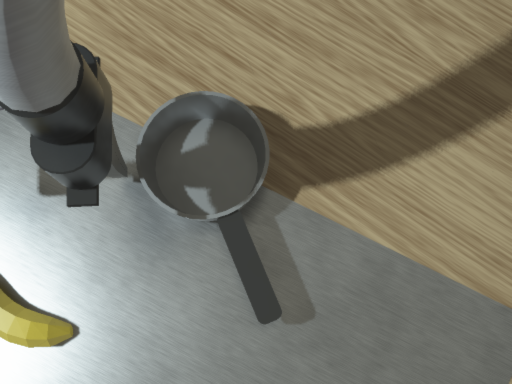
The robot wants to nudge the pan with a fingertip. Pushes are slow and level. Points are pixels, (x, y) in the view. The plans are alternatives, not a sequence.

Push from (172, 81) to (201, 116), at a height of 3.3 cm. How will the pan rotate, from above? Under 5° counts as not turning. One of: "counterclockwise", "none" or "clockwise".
clockwise

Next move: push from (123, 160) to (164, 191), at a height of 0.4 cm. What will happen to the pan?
It slides, and turns counterclockwise by about 15° (seen from above).

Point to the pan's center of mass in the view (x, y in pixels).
(208, 170)

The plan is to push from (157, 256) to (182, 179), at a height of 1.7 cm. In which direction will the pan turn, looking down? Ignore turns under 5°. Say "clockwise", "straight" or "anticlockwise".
clockwise

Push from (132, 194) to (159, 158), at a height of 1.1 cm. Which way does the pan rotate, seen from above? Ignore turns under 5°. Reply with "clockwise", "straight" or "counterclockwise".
clockwise
